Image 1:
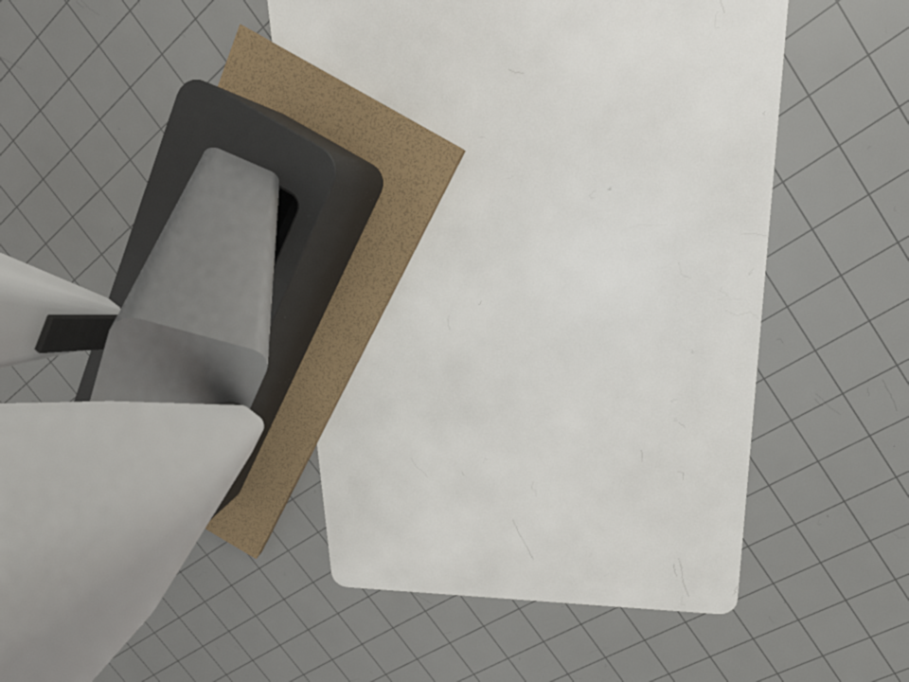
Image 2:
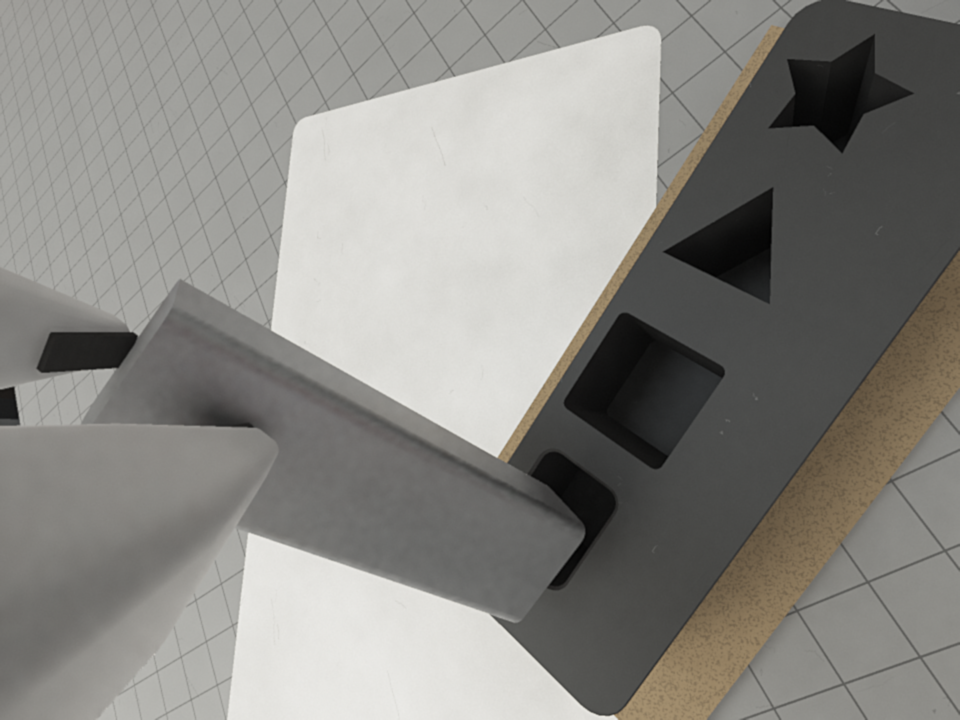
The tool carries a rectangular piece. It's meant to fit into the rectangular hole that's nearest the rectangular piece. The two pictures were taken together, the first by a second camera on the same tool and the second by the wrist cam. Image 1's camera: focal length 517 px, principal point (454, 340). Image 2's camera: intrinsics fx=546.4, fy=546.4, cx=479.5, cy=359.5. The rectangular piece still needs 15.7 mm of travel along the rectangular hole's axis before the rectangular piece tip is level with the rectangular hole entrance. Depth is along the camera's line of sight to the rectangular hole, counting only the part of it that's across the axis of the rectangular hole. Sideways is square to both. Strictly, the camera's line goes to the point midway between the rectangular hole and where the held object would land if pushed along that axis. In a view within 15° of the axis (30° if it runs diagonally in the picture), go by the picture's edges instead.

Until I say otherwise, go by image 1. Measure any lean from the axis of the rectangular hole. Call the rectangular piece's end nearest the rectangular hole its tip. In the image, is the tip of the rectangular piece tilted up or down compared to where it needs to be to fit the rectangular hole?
up
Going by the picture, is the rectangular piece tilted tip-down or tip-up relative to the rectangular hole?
tip-up
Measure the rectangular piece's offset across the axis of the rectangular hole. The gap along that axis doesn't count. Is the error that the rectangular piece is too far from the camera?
No
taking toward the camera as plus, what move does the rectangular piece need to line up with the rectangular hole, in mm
-0.9 mm
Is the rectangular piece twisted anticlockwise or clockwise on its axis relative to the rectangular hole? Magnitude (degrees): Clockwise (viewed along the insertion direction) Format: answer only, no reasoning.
0 deg
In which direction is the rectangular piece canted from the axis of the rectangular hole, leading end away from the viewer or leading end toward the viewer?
away
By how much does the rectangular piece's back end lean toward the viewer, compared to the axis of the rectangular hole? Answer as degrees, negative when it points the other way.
25
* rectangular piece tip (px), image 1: (230, 204)
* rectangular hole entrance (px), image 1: (252, 225)
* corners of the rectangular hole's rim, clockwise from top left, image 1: (238, 164), (300, 200), (265, 282), (206, 248)
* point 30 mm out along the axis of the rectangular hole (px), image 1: (206, 225)
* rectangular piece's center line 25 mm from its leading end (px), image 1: (223, 229)
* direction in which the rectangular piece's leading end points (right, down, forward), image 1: [-0.25, -0.54, 0.80]
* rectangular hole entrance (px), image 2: (553, 518)
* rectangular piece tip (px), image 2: (529, 549)
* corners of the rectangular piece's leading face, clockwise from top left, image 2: (542, 480), (589, 530), (515, 628), (477, 566)
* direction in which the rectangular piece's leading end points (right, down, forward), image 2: [0.70, 0.48, 0.53]
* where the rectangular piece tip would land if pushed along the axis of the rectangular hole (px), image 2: (547, 541)
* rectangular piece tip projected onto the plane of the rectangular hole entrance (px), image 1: (252, 205)
